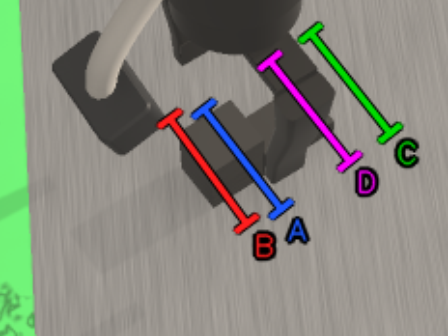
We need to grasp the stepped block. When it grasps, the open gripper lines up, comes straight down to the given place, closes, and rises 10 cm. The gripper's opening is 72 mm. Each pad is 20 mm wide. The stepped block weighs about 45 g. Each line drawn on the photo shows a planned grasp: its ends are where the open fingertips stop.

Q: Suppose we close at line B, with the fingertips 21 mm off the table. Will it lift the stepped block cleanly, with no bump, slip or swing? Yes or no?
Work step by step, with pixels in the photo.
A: Open fingertips: (169, 118) and (246, 223)
Way in: clear.
The fingers overlap it by 18 mm from their tips.
Width at the pads: 29 mm
Once gripped, the pads press on it head-on.
Weight: about 45 g
Center of mass: (239, 147), 22 mm horizontally from the middle of where it's gripped
The pads can hold that.
Answer: Yes
